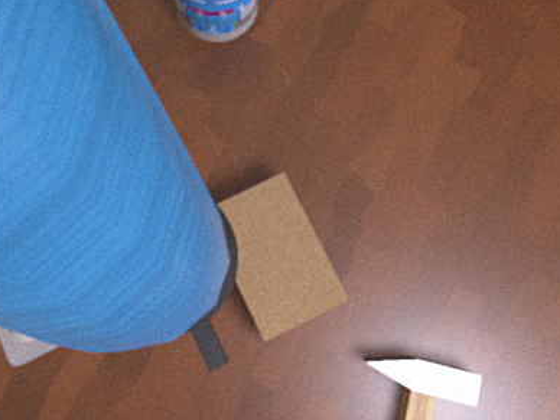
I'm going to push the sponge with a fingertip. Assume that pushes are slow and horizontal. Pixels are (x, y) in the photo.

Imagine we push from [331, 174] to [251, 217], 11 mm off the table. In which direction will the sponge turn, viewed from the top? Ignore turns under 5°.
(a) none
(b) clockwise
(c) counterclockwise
c
